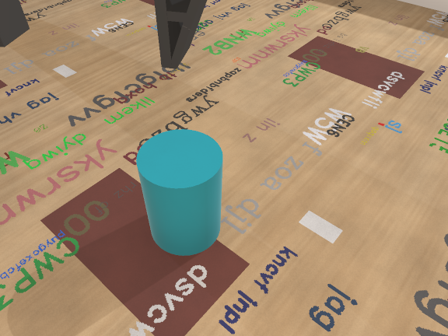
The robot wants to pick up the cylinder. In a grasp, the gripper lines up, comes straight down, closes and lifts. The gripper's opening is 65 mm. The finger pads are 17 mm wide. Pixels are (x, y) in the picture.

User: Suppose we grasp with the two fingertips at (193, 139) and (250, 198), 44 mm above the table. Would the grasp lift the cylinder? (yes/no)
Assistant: no
